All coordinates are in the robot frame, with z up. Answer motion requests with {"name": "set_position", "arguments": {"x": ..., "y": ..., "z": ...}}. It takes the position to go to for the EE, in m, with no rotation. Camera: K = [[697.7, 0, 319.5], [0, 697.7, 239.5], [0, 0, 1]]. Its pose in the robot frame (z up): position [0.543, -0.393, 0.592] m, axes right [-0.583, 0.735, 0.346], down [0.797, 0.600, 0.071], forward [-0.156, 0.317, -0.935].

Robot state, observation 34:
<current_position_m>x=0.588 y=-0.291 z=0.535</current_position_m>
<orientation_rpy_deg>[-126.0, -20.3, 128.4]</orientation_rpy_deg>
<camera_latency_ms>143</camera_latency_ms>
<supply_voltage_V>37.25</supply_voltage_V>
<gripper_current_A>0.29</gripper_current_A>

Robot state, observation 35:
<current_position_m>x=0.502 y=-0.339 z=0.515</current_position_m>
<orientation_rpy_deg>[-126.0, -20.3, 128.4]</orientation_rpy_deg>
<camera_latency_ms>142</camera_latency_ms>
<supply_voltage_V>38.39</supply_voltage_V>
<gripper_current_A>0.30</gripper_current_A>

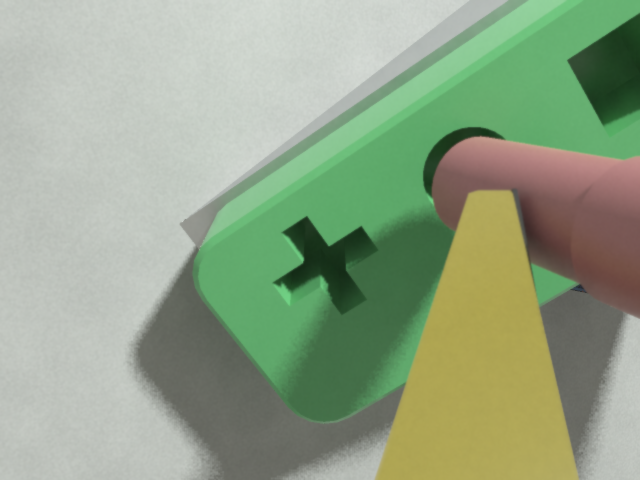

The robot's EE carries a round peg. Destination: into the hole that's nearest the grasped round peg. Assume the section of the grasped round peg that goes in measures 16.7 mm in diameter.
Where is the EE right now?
x=0.502 y=-0.339 z=0.515

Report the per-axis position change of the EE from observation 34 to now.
x=-0.086 y=-0.048 z=-0.020

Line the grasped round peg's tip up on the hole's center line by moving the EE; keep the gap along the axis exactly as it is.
{"name": "set_position", "arguments": {"x": 0.502, "y": -0.338, "z": 0.515}}
